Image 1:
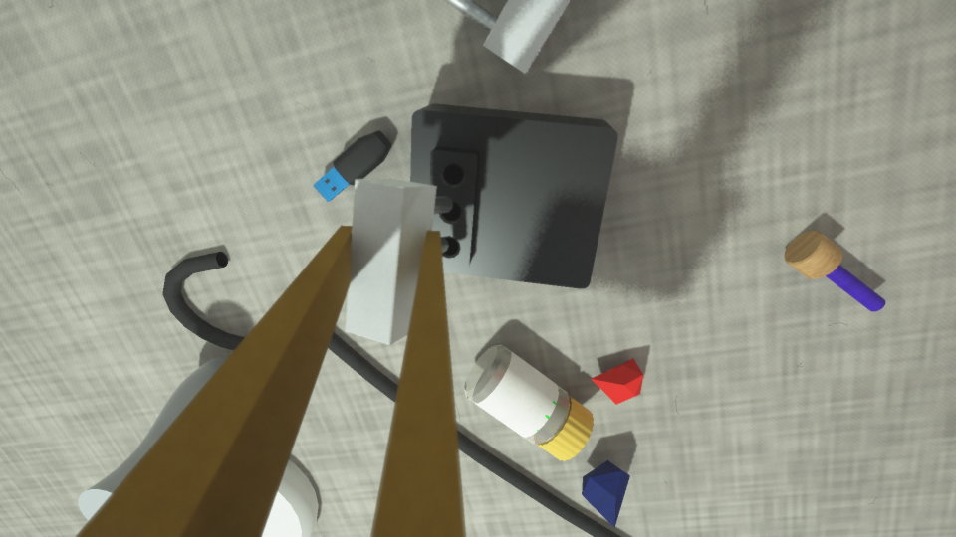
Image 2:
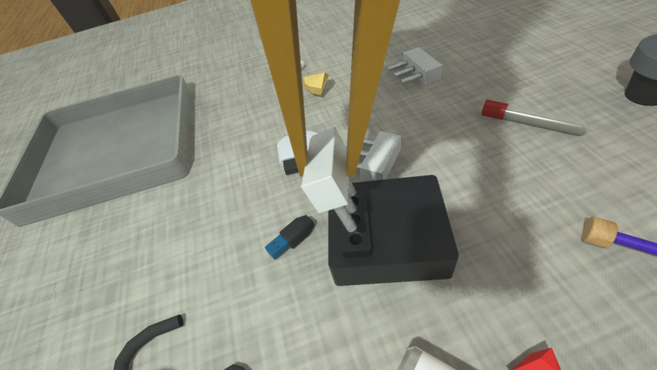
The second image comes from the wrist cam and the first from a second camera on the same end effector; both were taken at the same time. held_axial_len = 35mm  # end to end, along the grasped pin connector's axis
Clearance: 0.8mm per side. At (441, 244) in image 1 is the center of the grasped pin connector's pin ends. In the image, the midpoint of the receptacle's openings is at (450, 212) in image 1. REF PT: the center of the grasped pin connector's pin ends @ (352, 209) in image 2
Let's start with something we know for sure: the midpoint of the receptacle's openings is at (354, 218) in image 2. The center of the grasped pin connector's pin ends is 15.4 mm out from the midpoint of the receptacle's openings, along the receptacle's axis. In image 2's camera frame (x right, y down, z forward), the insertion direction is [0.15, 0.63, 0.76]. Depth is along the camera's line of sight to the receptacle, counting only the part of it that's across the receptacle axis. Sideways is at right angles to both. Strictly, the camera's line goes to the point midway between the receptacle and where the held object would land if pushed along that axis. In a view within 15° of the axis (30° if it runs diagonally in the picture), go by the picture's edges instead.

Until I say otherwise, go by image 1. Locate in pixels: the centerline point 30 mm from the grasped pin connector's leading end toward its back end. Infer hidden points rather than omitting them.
(384, 260)

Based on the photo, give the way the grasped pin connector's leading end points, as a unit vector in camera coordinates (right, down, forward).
[0.38, -0.17, 0.91]

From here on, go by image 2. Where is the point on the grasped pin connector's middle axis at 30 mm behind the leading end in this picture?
(324, 162)

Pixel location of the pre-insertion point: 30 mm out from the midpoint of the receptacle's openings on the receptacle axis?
(348, 181)

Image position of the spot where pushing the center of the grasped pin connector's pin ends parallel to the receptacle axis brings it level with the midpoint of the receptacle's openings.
(354, 226)

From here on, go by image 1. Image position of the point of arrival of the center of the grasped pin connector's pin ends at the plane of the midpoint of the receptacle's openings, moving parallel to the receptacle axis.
(449, 227)

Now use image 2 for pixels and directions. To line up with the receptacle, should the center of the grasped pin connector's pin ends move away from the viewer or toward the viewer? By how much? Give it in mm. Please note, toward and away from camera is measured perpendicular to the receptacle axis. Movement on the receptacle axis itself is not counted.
away, 5 mm

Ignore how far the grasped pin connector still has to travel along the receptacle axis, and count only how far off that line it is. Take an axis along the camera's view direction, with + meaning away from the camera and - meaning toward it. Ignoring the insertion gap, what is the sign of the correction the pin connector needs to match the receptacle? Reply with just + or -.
+

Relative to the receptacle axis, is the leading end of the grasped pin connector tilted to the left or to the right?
right

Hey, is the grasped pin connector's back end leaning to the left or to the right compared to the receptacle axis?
left

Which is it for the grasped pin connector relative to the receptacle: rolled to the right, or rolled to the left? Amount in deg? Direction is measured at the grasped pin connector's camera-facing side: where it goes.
0 degrees

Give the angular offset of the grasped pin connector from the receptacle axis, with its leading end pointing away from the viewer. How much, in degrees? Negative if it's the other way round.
-13
